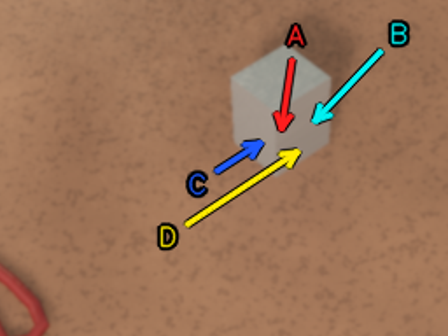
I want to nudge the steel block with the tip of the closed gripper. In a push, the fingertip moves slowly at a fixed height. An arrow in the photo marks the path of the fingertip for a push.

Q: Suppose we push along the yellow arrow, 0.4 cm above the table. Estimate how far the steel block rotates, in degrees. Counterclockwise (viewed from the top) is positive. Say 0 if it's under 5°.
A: 41

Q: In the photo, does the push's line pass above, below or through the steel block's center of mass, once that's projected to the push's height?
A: Below it

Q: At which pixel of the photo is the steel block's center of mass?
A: [281, 110]

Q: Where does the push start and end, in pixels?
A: From [187, 224] to [296, 152]
